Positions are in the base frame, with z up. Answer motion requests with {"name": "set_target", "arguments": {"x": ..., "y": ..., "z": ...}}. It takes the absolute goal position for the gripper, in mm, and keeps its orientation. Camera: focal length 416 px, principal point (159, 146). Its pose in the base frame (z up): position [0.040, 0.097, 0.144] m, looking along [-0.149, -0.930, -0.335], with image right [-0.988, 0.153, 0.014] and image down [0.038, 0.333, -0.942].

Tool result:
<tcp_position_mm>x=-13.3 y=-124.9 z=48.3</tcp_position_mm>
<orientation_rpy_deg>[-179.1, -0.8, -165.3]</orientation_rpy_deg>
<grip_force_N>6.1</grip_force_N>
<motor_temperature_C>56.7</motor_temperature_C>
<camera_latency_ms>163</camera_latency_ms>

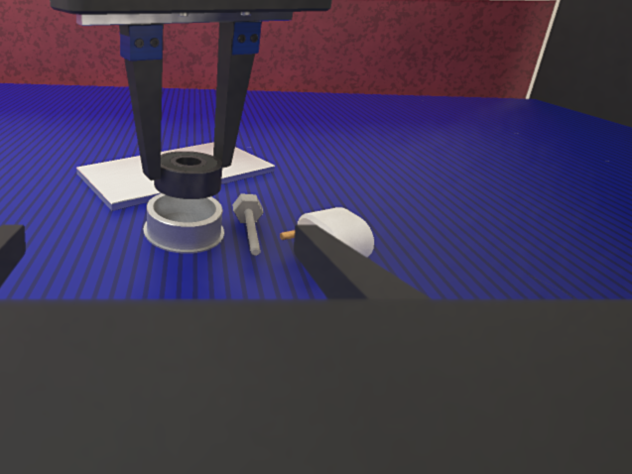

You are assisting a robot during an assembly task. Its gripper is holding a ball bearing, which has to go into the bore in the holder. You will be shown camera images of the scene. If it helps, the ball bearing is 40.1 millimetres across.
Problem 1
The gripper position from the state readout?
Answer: x=-13.3 y=-124.9 z=48.3
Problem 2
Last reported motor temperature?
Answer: 56.7 C
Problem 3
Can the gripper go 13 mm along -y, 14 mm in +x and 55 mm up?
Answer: {"name": "set_target", "arguments": {"x": 0.7, "y": -137.9, "z": 103.3}}
